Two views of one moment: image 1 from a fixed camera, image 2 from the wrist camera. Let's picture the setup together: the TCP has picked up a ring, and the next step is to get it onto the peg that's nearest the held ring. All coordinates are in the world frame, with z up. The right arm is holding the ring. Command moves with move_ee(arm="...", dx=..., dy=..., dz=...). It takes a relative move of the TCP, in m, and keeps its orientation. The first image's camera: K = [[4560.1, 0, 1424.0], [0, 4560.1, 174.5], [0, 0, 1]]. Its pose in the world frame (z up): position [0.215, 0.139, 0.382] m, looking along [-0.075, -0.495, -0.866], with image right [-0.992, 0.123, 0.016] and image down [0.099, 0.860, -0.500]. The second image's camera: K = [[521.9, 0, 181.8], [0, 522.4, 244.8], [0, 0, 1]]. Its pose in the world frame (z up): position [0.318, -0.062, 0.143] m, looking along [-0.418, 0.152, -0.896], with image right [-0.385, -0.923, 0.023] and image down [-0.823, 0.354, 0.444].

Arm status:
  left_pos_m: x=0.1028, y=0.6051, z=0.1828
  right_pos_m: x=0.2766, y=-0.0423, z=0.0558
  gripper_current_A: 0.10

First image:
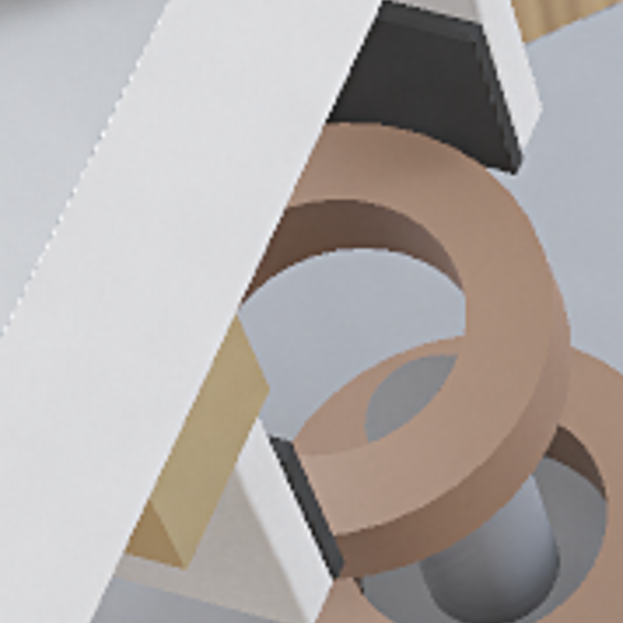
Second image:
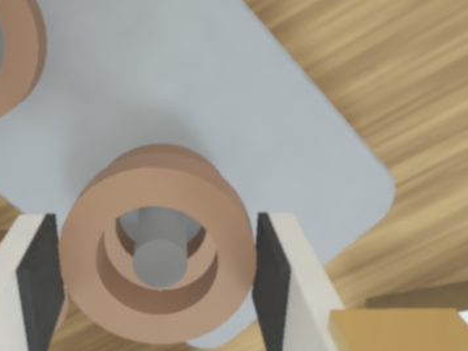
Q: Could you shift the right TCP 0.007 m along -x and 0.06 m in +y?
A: move_ee(arm="right", dx=-0.0070, dy=0.0600, dz=0.0000)
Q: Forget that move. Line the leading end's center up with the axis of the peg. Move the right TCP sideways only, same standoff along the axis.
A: move_ee(arm="right", dx=-0.0065, dy=0.0030, dz=0.0000)
